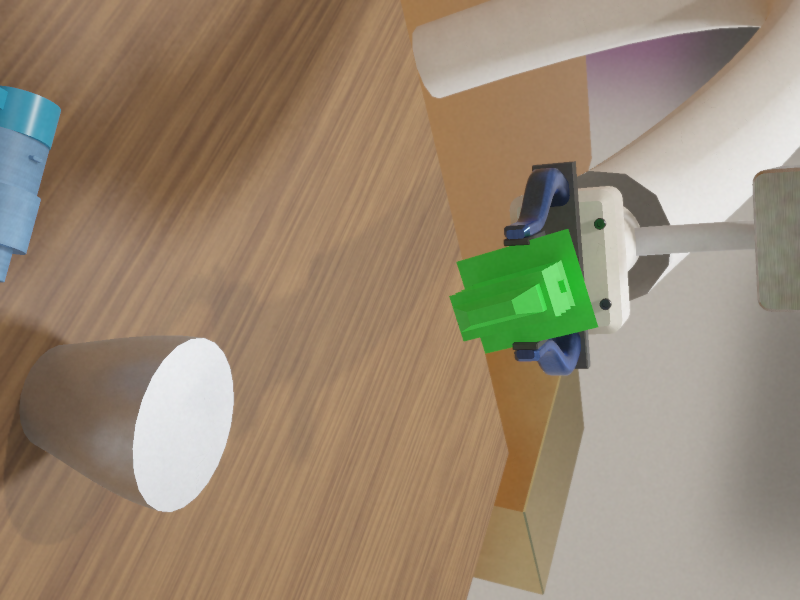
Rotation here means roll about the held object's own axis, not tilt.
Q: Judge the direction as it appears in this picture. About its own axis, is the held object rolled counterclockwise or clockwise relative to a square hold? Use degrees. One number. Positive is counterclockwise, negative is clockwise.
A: 13
